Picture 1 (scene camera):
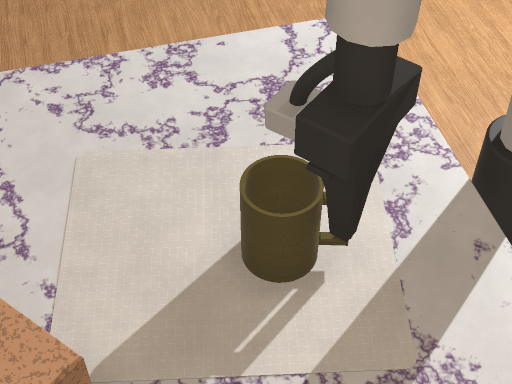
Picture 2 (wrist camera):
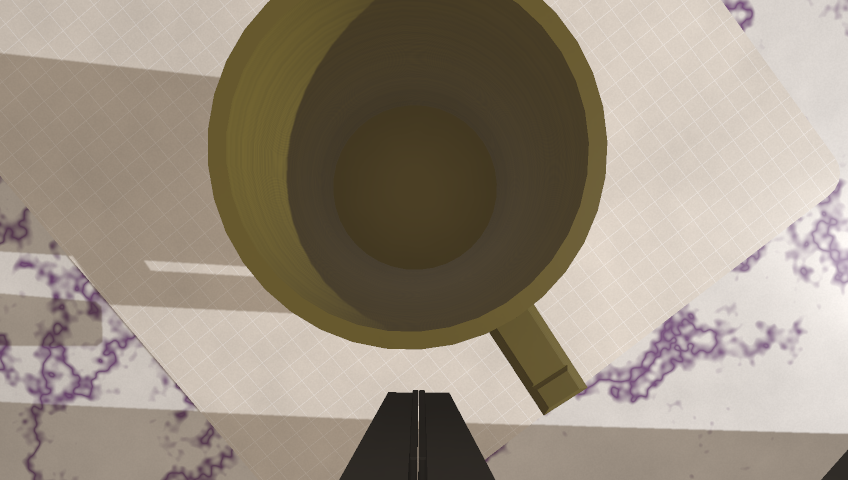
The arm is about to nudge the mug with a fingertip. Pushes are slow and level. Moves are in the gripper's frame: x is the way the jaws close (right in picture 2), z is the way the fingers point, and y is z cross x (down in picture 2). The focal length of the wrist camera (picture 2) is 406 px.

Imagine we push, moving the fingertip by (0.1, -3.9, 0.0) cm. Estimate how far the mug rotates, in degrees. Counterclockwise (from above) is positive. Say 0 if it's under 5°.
0

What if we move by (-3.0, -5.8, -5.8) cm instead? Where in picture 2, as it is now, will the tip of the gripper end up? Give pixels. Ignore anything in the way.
(130, 162)

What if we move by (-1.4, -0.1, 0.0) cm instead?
(363, 417)

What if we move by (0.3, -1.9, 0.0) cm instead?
(432, 352)
